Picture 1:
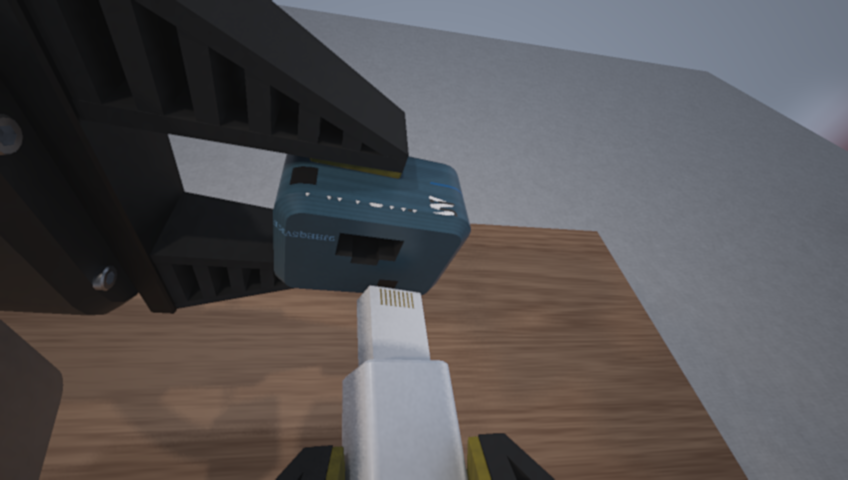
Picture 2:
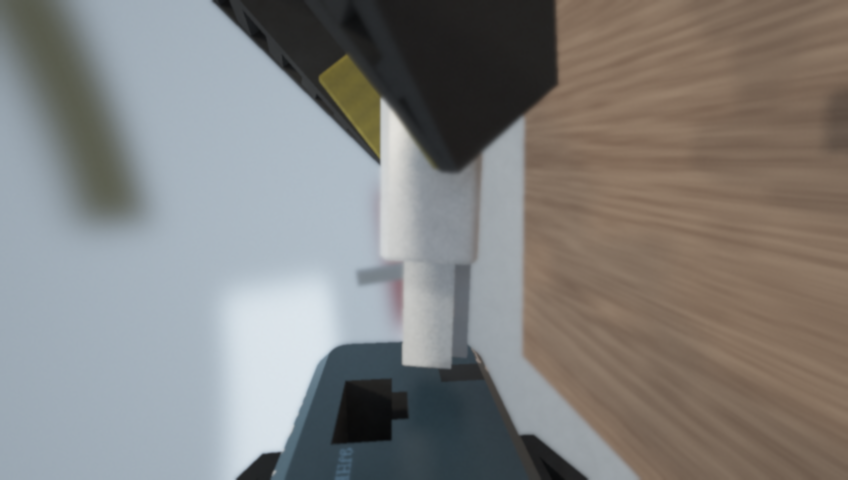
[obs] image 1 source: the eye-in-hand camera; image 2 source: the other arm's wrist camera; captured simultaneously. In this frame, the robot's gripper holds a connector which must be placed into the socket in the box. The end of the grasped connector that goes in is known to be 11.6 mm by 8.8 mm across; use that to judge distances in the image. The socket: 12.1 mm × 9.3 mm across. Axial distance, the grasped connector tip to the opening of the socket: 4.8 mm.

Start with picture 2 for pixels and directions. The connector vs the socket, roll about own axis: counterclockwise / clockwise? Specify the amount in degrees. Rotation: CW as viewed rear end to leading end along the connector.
Clockwise, 12°
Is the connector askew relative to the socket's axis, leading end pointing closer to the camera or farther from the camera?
Closer
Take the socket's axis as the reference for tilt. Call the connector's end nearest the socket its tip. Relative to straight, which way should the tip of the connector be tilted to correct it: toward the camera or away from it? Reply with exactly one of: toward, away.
away
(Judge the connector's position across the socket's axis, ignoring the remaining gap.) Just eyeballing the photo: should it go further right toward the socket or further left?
It should go further left.
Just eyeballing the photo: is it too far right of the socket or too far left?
It's too far right.
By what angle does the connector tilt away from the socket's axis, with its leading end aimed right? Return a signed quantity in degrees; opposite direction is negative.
-1
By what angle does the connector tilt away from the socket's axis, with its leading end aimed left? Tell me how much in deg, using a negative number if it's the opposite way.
1
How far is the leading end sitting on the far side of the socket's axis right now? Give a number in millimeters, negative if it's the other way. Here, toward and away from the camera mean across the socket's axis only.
6.2
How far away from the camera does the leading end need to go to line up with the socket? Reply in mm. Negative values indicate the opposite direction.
-6.2
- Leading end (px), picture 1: (388, 295)
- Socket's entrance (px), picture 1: (369, 248)
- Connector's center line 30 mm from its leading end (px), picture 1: (403, 467)
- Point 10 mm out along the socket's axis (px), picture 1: (369, 294)
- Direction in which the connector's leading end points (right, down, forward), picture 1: [-0.14, -0.81, 0.57]
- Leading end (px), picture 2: (430, 347)
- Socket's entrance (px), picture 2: (365, 406)
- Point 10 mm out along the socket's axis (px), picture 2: (363, 338)
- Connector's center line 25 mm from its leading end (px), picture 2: (435, 181)
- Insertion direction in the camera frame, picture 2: [-0.01, 0.98, 0.20]
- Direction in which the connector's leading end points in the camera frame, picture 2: [-0.02, 0.99, 0.15]
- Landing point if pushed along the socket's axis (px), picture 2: (430, 376)
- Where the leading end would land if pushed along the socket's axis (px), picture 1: (388, 276)
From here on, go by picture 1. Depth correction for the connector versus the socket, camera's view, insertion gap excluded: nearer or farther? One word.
nearer
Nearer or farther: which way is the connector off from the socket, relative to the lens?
Farther
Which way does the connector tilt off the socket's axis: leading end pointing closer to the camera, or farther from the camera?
Closer
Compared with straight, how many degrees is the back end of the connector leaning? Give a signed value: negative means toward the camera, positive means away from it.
+2°
